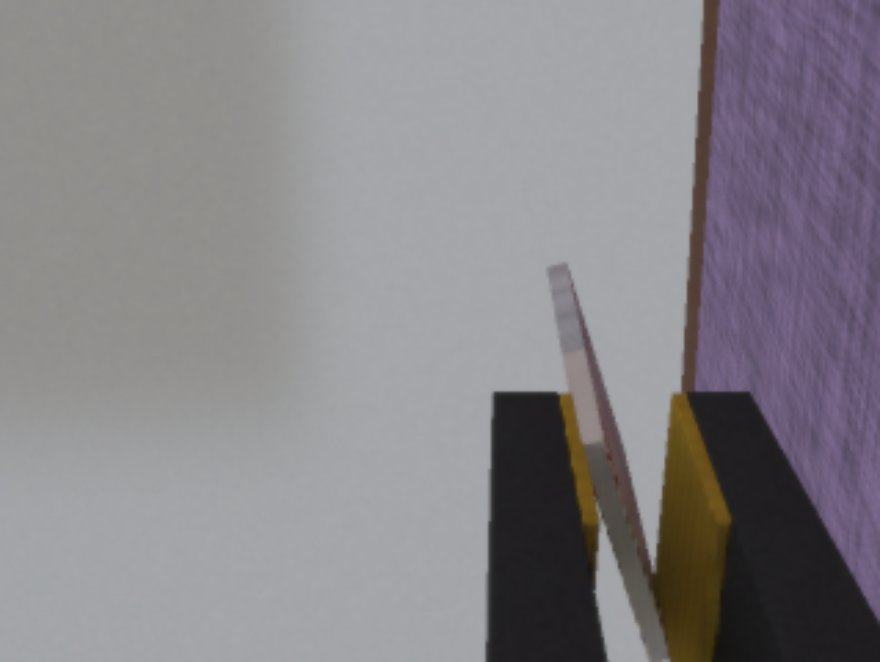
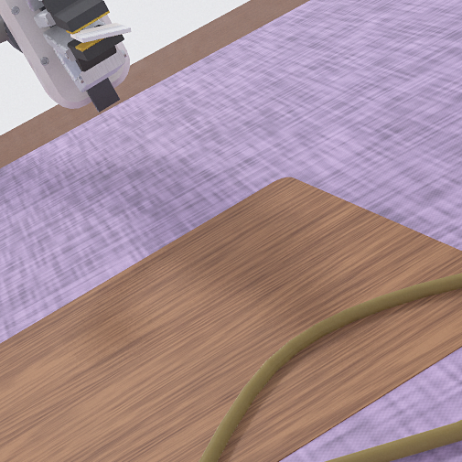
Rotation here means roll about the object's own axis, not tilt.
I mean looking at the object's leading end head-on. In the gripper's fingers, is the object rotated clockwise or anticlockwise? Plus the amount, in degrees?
18° clockwise

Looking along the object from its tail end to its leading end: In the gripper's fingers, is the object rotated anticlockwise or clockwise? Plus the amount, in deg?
18° anticlockwise

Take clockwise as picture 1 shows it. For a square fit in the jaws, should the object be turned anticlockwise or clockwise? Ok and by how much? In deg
18° clockwise
